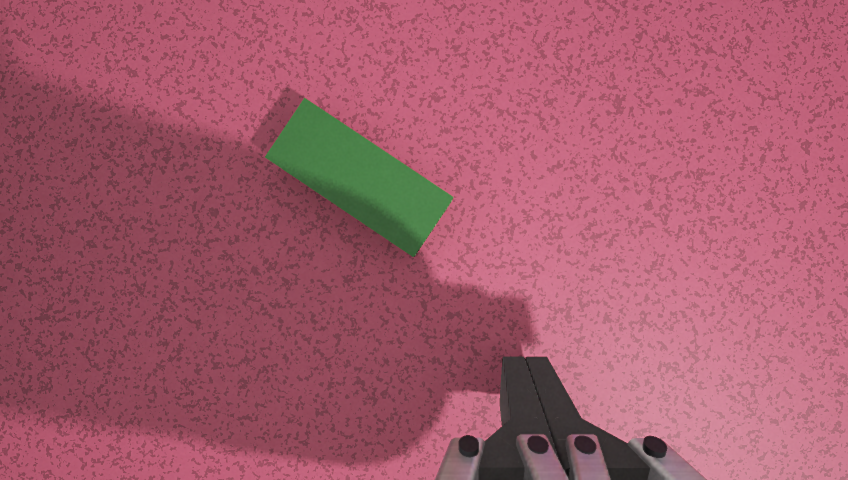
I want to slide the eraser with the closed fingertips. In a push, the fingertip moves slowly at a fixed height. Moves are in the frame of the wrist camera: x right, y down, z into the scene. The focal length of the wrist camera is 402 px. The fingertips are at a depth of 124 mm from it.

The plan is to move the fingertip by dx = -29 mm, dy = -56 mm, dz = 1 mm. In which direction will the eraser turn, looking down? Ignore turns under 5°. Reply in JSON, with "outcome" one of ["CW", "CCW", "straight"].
{"outcome": "CCW"}
